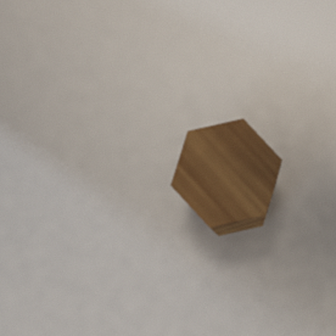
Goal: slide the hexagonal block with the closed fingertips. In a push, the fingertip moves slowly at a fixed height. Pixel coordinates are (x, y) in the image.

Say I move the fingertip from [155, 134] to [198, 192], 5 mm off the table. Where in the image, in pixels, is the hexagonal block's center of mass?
[229, 184]

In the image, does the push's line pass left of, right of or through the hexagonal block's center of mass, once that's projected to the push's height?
Left of it

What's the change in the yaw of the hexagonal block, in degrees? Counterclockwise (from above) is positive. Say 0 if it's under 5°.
8
